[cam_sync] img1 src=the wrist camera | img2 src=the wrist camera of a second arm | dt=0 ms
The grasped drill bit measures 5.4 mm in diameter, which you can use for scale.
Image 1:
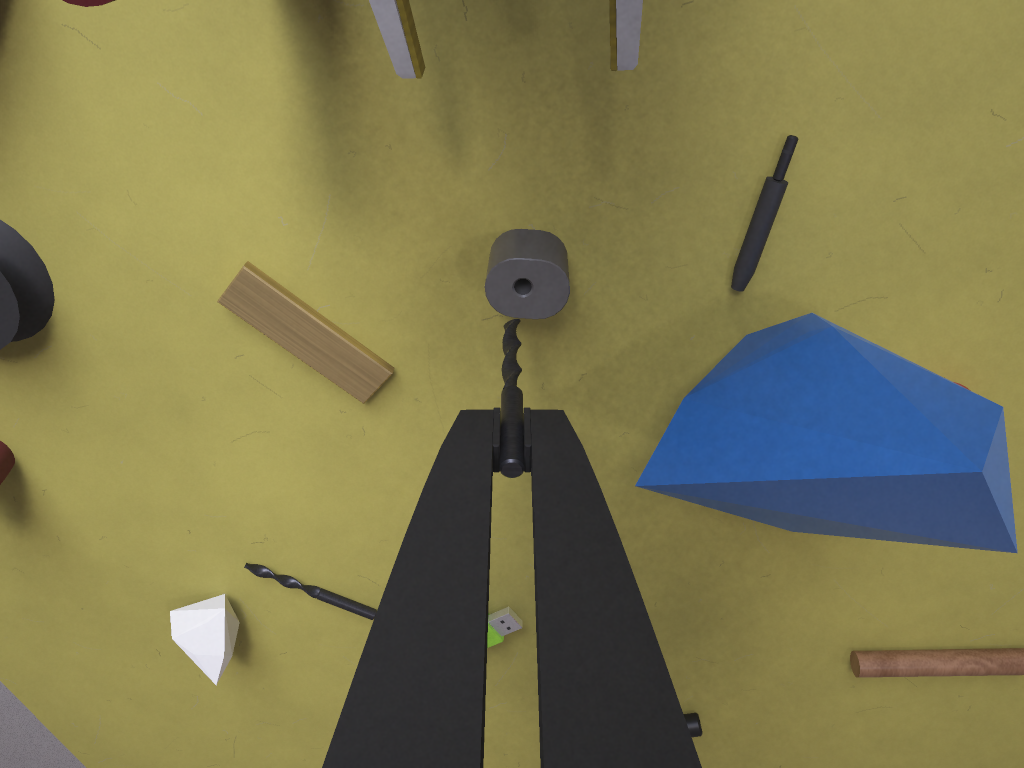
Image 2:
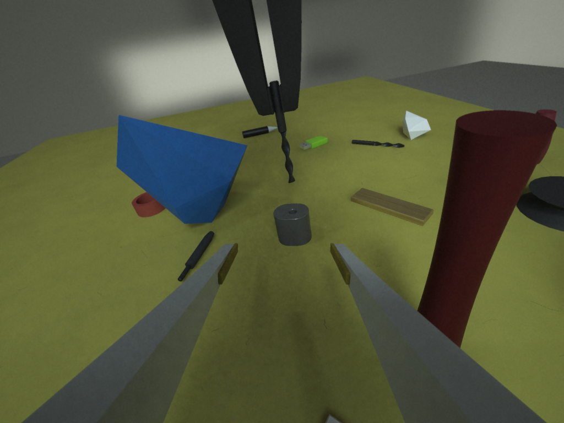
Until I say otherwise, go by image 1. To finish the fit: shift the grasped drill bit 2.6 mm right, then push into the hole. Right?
Not yet. Swing the grasped drill bit's tail end 2° left, pivoting on its leading end. Then make that move, and guide it straight in.
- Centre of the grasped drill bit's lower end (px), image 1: [511, 323]
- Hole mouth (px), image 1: [522, 287]
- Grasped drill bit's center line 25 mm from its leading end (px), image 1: [511, 370]
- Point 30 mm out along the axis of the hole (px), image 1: [520, 331]
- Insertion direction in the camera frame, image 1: [0.03, -0.53, 0.85]
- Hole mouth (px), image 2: [292, 211]
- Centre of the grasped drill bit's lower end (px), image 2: [291, 181]
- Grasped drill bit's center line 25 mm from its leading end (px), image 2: [285, 147]
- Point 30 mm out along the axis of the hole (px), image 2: [287, 176]
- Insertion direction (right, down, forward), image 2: [0.14, 0.82, 0.56]
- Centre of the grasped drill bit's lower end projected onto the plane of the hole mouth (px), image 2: [296, 211]
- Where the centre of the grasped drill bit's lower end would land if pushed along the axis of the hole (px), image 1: [514, 286]
